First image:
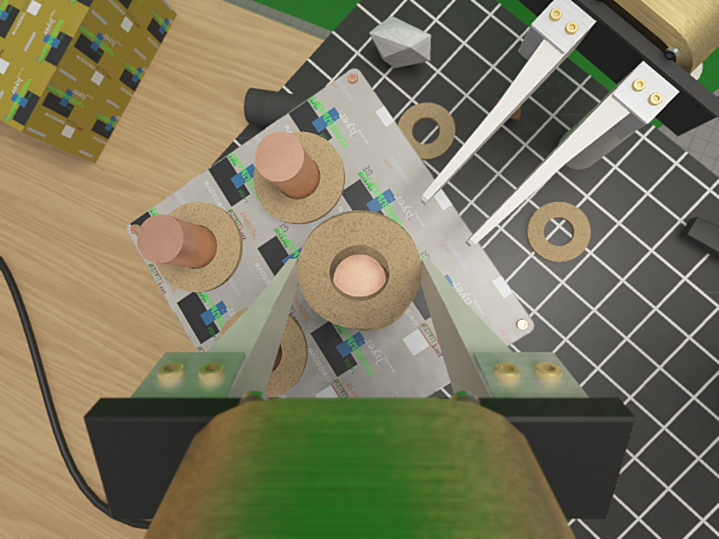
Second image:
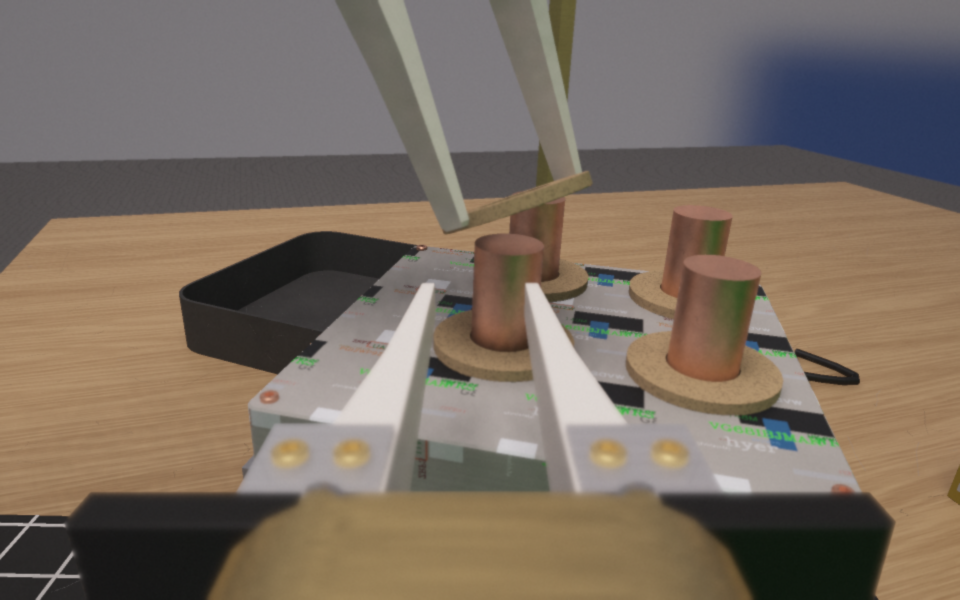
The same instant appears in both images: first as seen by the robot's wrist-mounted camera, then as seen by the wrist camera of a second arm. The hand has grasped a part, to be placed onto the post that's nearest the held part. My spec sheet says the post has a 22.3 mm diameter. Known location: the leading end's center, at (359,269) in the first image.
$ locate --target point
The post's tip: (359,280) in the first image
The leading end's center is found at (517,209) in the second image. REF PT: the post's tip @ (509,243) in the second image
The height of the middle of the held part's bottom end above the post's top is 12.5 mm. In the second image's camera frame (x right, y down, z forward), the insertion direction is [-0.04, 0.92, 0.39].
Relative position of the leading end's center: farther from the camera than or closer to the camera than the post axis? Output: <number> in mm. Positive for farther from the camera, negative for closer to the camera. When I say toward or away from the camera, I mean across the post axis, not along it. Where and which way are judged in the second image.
-4

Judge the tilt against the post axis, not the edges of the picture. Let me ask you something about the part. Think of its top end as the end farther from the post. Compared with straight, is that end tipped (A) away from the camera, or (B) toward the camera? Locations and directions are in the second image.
A

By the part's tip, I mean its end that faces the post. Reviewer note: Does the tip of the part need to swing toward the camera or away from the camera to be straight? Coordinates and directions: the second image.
The tip needs to swing 12° away from the camera.

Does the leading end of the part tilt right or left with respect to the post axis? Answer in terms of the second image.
right

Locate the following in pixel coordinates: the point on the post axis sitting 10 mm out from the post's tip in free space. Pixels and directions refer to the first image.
(356,279)

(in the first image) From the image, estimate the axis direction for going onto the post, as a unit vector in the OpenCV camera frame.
[0.11, 0.06, 0.99]

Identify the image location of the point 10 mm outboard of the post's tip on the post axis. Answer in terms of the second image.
(511,213)

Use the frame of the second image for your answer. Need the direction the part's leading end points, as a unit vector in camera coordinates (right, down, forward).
[0.32, 0.93, 0.16]

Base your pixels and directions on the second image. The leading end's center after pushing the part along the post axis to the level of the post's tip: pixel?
(515,247)

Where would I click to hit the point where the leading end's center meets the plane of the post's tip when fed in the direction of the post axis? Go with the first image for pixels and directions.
(362,271)
